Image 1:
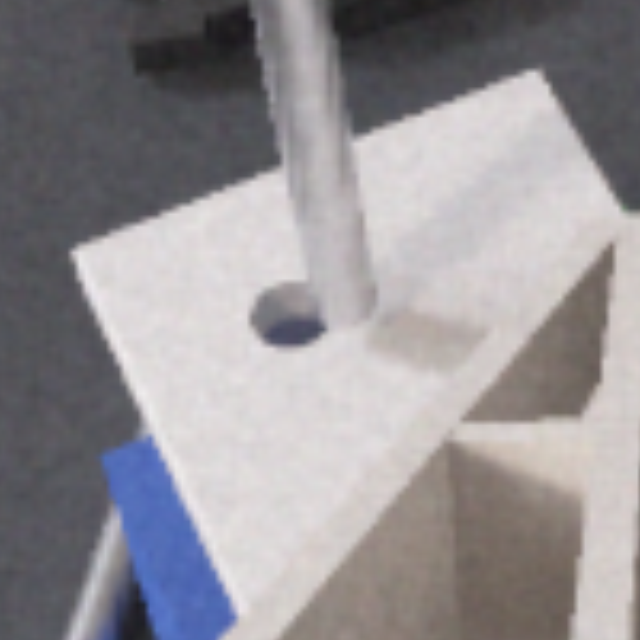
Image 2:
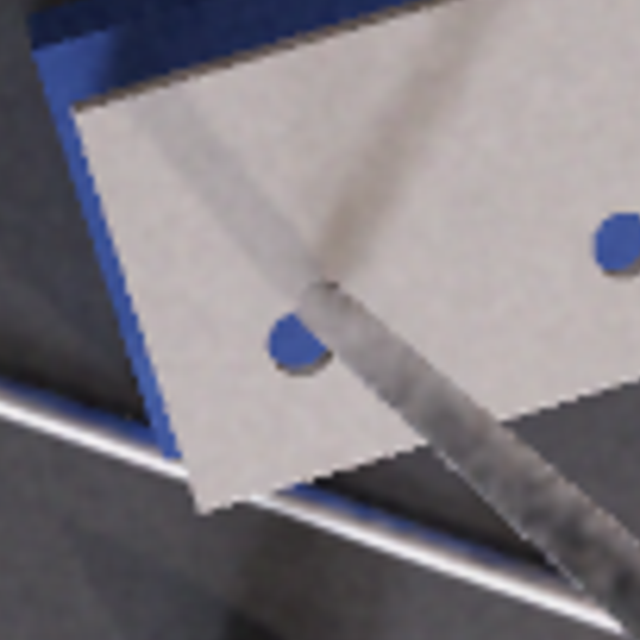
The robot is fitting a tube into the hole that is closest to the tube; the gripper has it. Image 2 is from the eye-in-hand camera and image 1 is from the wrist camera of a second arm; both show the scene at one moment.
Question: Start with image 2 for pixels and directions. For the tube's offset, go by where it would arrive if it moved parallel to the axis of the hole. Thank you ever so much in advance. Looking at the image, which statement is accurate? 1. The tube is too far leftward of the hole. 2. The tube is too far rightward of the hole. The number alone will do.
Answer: 2
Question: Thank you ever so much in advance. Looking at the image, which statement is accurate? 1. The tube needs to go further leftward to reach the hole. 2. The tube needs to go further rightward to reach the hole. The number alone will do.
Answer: 1
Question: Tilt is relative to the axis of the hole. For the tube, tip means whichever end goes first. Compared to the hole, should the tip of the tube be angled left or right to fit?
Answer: Right.
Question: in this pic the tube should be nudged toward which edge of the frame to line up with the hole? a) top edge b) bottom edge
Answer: b
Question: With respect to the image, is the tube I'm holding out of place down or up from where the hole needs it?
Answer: up
